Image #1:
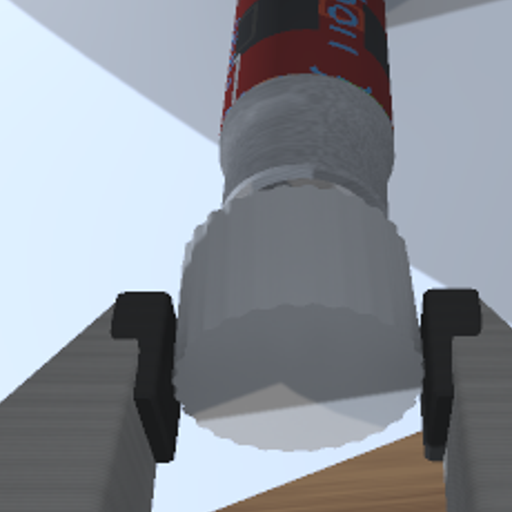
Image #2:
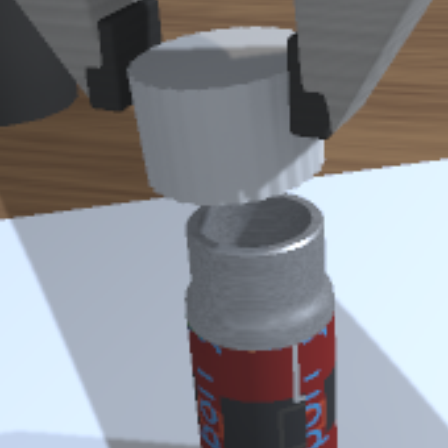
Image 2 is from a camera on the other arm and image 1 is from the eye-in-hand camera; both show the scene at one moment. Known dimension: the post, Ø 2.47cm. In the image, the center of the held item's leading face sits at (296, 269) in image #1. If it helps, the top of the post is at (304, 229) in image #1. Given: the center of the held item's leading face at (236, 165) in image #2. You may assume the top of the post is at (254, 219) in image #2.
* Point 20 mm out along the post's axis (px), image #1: (301, 339)
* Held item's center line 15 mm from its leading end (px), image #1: (299, 361)
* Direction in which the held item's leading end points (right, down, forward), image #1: [-0.05, -0.73, 0.68]
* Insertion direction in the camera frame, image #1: [0.00, -0.75, 0.66]
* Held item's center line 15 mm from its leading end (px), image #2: (223, 77)
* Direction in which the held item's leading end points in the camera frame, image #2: [0.12, 0.84, 0.52]
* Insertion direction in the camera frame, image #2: [0.06, 0.85, 0.53]
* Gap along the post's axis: 13.3 mm
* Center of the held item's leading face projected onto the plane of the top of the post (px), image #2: (241, 236)
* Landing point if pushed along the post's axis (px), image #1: (298, 197)

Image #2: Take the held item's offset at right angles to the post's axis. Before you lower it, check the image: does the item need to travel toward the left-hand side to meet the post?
No

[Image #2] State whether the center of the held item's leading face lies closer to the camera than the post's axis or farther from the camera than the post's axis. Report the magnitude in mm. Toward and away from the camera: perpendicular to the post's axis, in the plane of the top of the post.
Closer, 5.9 mm

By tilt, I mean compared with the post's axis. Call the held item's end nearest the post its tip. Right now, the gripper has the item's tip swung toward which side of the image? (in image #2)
Right
